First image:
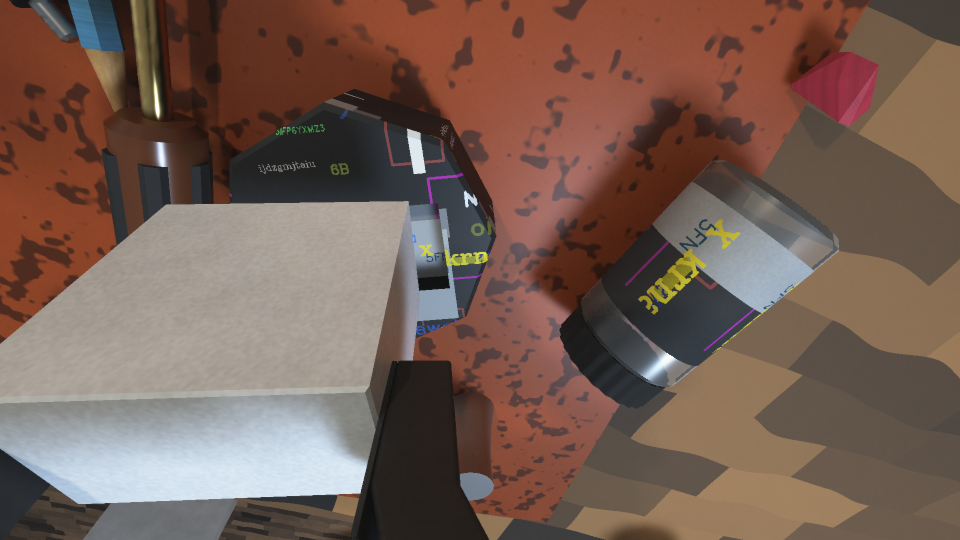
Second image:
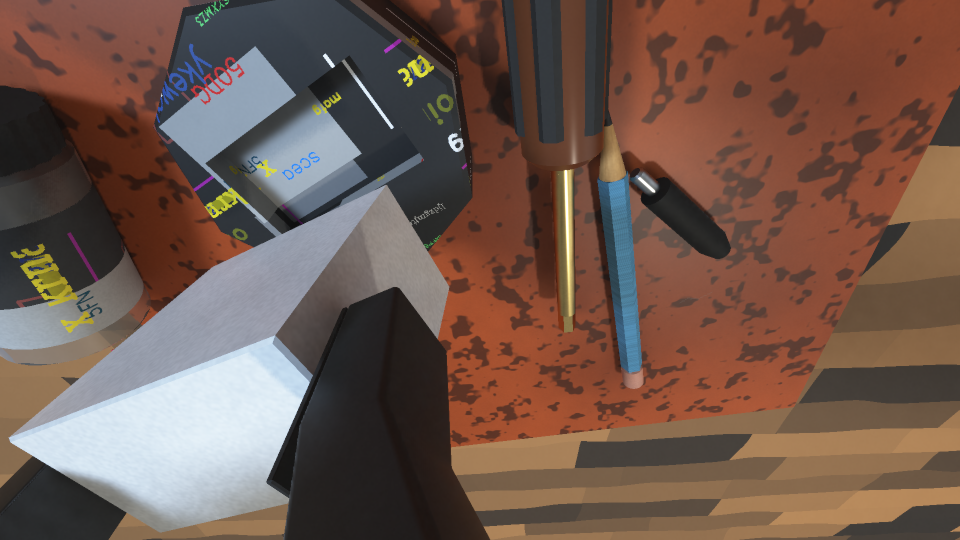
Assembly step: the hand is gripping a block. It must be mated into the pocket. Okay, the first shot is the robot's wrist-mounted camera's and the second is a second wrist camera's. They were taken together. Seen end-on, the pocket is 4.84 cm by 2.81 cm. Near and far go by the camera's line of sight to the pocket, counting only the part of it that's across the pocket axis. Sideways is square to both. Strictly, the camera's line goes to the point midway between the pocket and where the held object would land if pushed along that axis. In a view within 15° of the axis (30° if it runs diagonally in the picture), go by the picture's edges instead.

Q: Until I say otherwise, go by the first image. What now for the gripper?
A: Swing the block's tail end 6° to the left and 6° nearer to the camera, pivoting on its leading end. Roll it 5° anticlockwise, as seen from its tail end. Move the block 11.3 mm to the right and 11.5 mm further from the camera. Then guide it straight in.
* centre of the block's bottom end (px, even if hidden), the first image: x=306, y=255
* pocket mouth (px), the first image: x=362, y=255
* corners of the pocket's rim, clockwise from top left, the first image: x=265, y=217, x=437, y=203, x=450, y=288, x=297, y=300
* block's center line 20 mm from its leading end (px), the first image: x=271, y=323
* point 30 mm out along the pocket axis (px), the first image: x=332, y=315
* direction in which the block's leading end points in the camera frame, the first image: [-0.04, -0.61, 0.79]
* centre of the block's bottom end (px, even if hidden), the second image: x=331, y=275
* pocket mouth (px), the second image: x=314, y=161
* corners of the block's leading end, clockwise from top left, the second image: x=217, y=266, x=386, y=186, x=446, y=284, x=288, y=343
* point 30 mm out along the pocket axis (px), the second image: x=268, y=224
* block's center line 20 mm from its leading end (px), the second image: x=288, y=337
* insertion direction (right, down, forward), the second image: [-0.02, -0.62, 0.78]
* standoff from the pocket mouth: 30.0 mm
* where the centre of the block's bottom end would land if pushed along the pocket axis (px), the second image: x=360, y=206
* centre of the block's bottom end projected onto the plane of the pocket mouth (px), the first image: x=345, y=204
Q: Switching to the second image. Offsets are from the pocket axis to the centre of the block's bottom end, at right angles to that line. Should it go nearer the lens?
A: Yes
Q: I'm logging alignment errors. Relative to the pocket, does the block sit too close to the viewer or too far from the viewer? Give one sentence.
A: It sits too far from the viewer.
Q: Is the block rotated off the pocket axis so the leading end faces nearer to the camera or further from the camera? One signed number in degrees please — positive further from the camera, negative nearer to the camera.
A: 3
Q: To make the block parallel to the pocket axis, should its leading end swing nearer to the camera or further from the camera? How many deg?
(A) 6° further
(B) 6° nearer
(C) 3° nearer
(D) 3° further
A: C
